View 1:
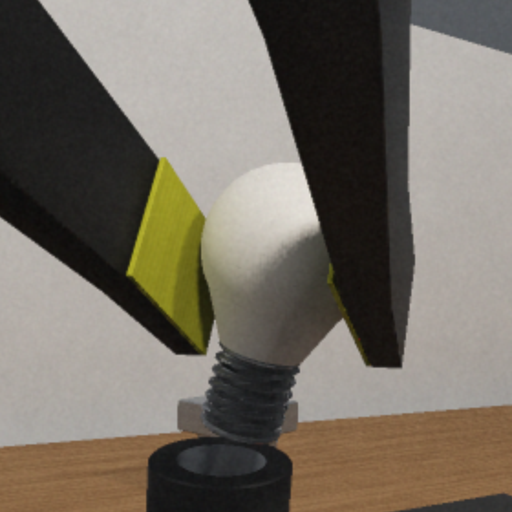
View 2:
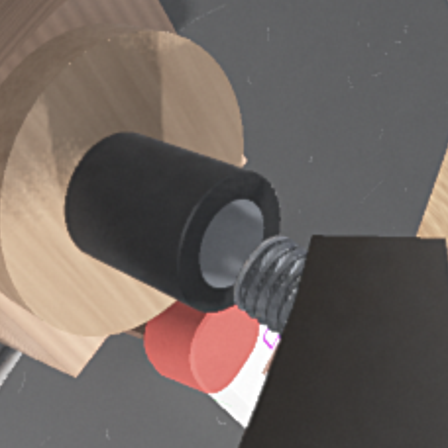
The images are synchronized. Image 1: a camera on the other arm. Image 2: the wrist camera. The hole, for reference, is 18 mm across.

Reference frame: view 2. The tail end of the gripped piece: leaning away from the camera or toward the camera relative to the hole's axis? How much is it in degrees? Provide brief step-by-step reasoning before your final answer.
Leading end at (261, 271)
10 mm back along its center line: (301, 298)
If it were straight, that would be at (302, 289)
The difference has a component of 3.7 px away from the camera
At about 2.89 px/mm, that's 3.7 / 2.89 = 1.3 mm
Its tail end leans asin(1.3 / 10) = 7° that way, so its leading end points toward the camera
Answer: Away, 7°

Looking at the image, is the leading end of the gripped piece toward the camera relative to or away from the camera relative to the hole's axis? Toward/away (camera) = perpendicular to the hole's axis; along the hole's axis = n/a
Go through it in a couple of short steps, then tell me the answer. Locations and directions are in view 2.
View 2: leading end at (261, 271), hole at (232, 244)
View 1: leading end at (239, 427), hole at (221, 459)
Let g be the gap along the axis, d the offset away from view 2's camera, and s the offset downward in view 2
s ≈ 2.7 mm
In view 2 it looks 7.1 mm out along the axis: 0.79 g + 0.61 d - 0.01 s = 7.1
In view 1 it looks 3.2 mm across the axis (right is positive): 0.85 d + 0.52 s = 3.2
Solving: g = 7.4 mm, d = 2.1 mm
Answer: Away

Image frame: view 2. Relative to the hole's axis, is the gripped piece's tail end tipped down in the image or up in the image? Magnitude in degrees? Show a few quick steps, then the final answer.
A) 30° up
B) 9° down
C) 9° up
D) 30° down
Leading end at (261, 271)
10 mm back along its center line: (301, 298)
If it were straight, that would be at (302, 289)
The difference has a component of 8.6 px down in the image
At about 5.41 px/mm, that's 8.6 / 5.41 = 1.6 mm
Its tail end leans asin(1.6 / 10) = 9° that way, so its leading end points up in the image
Answer: B

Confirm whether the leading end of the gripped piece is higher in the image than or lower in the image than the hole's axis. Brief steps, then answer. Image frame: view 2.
Leading end at (261, 271), hole at (232, 244)
Gap along the axis ≈ 7.3 mm
Pushed straight in, it lands at (233, 259)
Its miss has a component of 13.7 px down in the image
Scale that way ≈ 5.14 px/mm
Offset = 13.7 / 5.14 = 2.7 mm
Answer: Lower

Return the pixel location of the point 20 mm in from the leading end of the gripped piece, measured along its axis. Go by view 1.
(265, 334)

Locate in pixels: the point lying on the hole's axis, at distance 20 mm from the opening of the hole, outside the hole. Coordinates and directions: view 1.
(227, 363)

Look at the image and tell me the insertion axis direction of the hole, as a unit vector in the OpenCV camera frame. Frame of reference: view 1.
[-0.08, 0.98, 0.18]

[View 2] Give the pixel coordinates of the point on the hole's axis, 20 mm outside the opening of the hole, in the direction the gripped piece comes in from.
(313, 278)

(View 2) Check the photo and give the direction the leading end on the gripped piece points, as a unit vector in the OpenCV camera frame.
[-0.75, -0.53, 0.39]

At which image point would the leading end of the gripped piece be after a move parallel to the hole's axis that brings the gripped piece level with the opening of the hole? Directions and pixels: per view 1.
(237, 462)

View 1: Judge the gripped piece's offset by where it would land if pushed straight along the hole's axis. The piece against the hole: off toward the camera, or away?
toward the camera

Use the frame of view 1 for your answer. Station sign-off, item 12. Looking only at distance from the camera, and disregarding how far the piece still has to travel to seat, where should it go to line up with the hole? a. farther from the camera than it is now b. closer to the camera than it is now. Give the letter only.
a

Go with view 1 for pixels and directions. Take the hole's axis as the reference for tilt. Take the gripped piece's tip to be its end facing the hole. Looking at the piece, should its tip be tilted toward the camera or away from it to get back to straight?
toward

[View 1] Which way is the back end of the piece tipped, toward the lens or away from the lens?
Toward the lens
